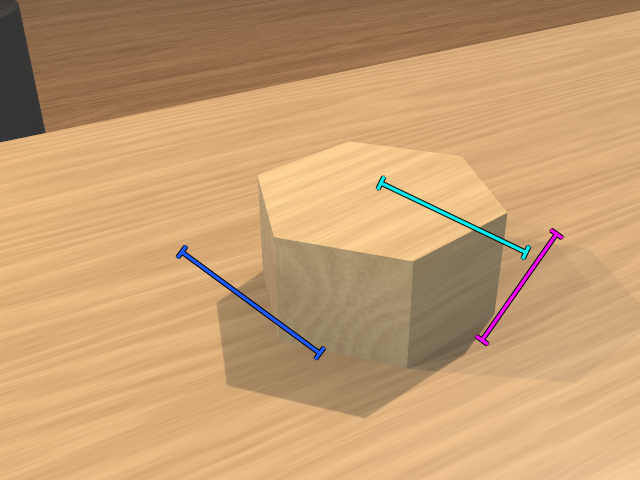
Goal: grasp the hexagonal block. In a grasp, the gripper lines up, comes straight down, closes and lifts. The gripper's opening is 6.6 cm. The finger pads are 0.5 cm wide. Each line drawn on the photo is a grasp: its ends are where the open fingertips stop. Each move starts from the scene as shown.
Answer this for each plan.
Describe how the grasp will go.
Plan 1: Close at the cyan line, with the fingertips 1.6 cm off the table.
It slips out as the fingers close.
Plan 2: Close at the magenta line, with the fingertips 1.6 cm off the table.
The fingers miss it, and close on air.
